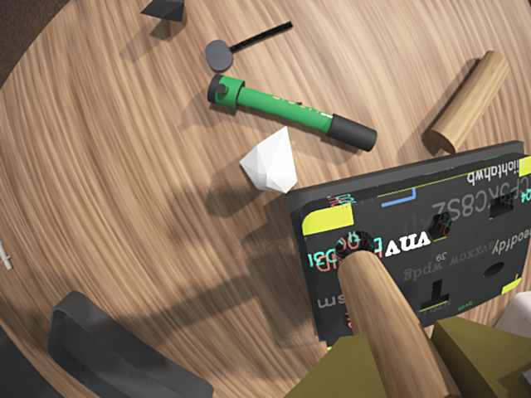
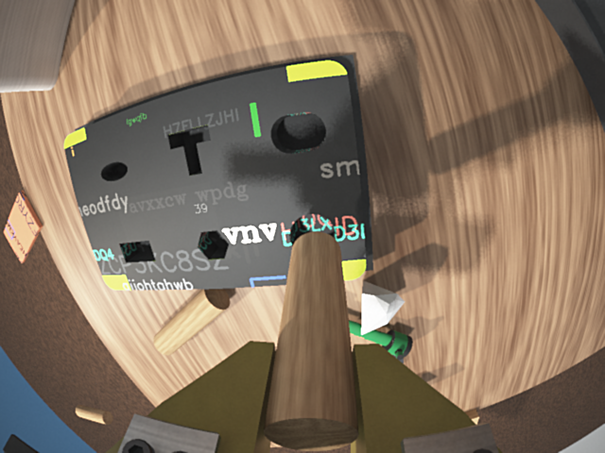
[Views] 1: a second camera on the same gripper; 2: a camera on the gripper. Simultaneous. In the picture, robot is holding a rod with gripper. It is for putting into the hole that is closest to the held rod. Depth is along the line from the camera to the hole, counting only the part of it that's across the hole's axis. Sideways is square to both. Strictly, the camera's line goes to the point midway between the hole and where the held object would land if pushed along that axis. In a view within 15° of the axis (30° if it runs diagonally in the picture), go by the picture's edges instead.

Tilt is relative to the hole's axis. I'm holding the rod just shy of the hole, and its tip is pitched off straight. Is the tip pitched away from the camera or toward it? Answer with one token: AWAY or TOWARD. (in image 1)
AWAY
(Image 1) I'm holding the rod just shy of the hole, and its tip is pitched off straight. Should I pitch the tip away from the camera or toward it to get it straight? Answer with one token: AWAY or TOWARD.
TOWARD
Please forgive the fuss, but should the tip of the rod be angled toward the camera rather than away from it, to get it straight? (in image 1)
Yes
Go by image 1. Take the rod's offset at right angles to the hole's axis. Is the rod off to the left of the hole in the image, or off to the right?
It's off to the left.
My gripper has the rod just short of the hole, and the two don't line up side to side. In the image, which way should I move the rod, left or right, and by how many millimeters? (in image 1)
Right, 2.3 mm
